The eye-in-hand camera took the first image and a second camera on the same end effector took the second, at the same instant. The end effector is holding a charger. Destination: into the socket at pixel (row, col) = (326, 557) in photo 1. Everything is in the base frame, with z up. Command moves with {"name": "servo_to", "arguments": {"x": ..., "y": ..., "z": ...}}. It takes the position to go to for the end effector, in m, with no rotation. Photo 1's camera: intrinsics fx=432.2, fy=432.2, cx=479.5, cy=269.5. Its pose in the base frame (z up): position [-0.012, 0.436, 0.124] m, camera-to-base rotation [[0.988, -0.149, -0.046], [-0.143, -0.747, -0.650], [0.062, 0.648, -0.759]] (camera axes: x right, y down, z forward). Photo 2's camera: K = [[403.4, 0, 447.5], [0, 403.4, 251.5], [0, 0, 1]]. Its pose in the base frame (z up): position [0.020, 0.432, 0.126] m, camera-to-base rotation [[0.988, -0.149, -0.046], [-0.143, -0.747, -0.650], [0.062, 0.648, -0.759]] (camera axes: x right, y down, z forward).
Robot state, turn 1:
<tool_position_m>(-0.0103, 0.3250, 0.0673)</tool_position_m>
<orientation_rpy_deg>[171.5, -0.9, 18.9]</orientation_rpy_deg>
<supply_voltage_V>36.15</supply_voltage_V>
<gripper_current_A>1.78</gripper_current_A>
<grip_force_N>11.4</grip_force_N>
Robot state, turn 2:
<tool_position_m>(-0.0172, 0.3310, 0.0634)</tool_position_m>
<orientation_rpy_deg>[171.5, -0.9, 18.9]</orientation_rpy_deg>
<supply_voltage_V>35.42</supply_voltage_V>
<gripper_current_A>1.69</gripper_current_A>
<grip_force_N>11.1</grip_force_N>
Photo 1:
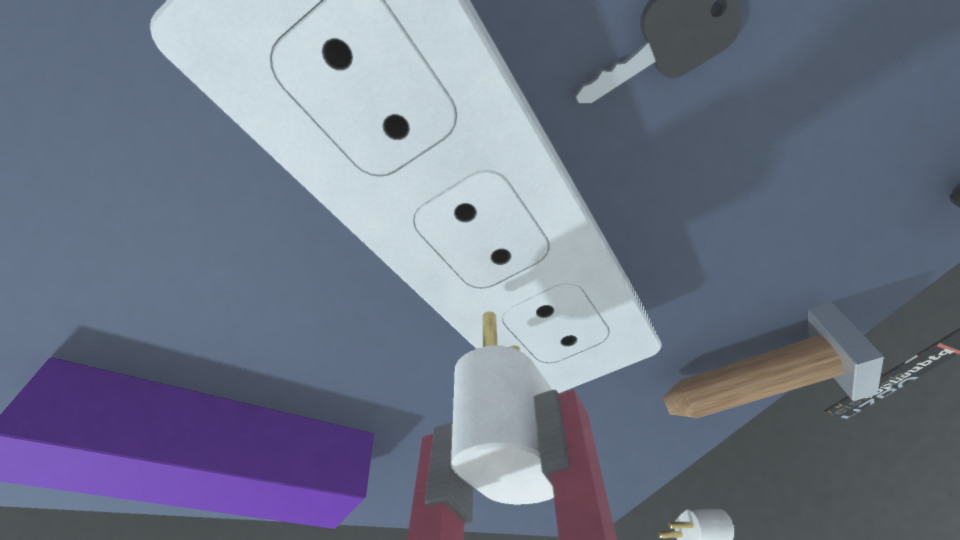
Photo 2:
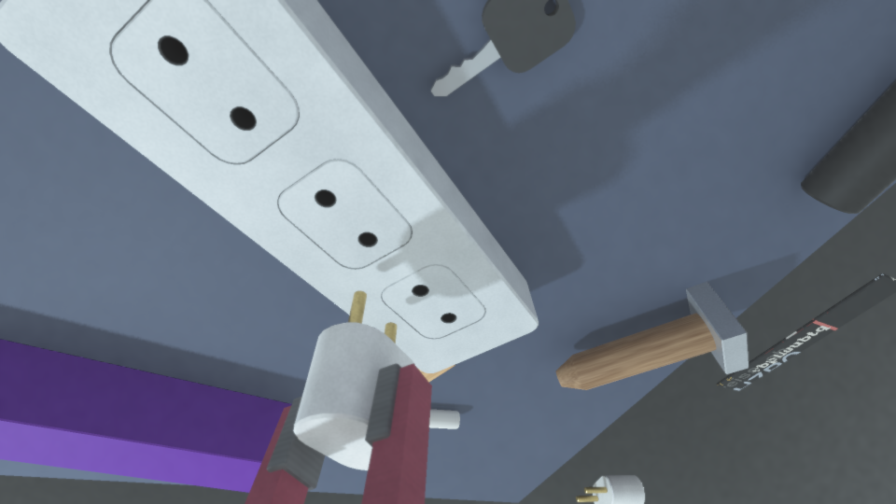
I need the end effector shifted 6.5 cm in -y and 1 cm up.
{"name": "servo_to", "arguments": {"x": -0.0172, "y": 0.2660, "z": 0.0734}}
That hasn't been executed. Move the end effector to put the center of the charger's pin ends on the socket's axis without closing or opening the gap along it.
{"name": "servo_to", "arguments": {"x": 0.0021, "y": 0.3211, "z": 0.0634}}
